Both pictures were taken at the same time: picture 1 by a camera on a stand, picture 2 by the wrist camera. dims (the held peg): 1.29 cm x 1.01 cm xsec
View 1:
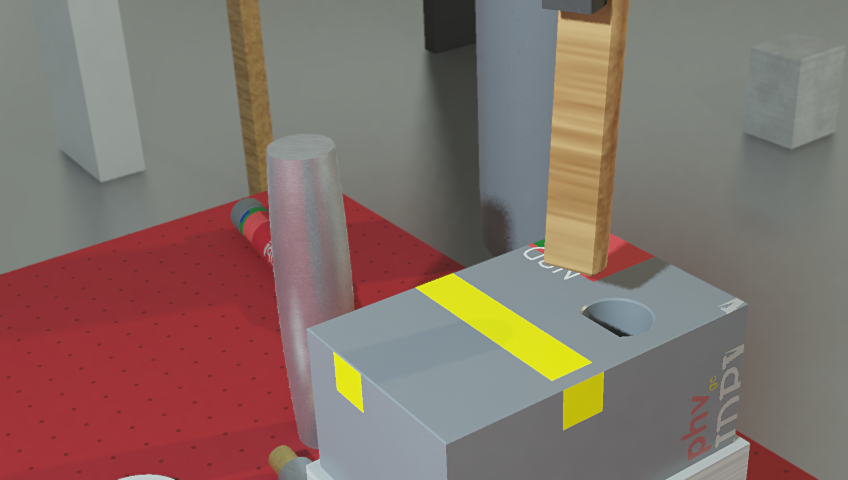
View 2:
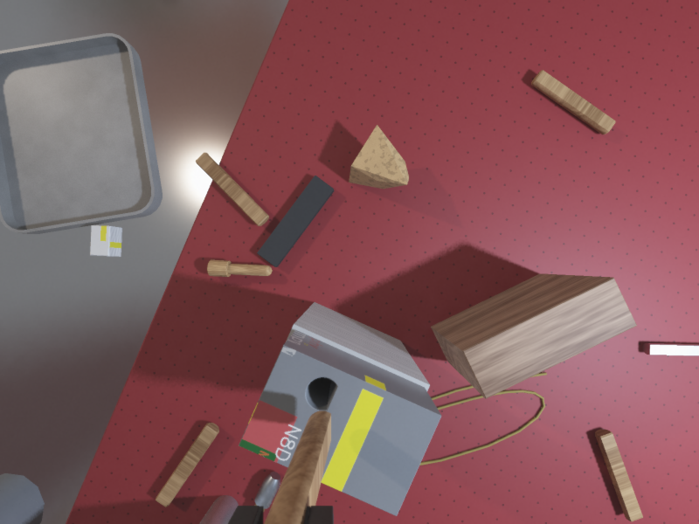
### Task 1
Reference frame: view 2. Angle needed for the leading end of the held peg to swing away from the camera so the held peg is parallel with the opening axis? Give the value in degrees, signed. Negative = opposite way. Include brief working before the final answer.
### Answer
Leading end at [322, 425]
50 mm back along its center line: [296, 507]
If it were straight, that would be at [308, 511]
The difference has a component of 1.9 px towards the camera
At about 3.68 px/mm, that's 1.9 / 3.68 = 0.5 mm
Its back end leans asin(0.5 / 50) = 1° that way, so its leading end points away from the camera
Answer: -1
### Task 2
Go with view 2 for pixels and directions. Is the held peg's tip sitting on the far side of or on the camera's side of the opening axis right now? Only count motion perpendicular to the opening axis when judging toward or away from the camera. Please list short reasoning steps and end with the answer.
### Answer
View 2: leading end at [322, 425], opening at [322, 394]
View 1: leading end at [575, 265], opening at [617, 316]
Let g be the gap along the axis, d the offset away from view 2's camera, and s the offset to the right in view 2
s ≈ 2.6 mm
In view 2 it looks 11.9 mm out along the axis: 0.36 g + 0.93 d - 0.02 s = 11.9
In view 1 it looks 10.0 mm out along the axis: 0.86 g + 0.27 d - 0.44 s = 10.0
Solving: g = 10.2 mm, d = 8.9 mm
Answer: far side
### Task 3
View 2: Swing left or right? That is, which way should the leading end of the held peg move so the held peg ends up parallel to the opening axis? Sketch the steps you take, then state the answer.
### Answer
Leading end at [322, 425]
50 mm back along its center line: [296, 507]
If it were straight, that would be at [308, 511]
The difference has a component of 12.0 px left
At about 3.69 px/mm, that's 12.0 / 3.69 = 3.3 mm
Its back end leans asin(3.3 / 50) = 4° that way, so its leading end points right
Answer: left
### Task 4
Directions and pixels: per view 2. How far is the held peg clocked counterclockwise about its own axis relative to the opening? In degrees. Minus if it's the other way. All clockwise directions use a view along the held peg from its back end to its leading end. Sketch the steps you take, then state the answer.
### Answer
Across its leading end, its midline runs from [312, 425] to [332, 425]
Matched to the opening, that would run from [313, 421] to [331, 429]
So it's rolled about 24° counterclockwise
Answer: 24
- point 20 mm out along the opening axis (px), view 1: [620, 229]
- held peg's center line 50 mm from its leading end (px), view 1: [592, 25]
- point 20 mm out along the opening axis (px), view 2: [318, 413]
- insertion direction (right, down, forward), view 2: [0.00, 0.00, 1.00]
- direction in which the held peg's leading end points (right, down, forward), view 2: [0.06, 0.02, 1.00]
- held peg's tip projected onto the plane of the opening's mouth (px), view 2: [324, 414]
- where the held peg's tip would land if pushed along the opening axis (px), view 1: [574, 308]
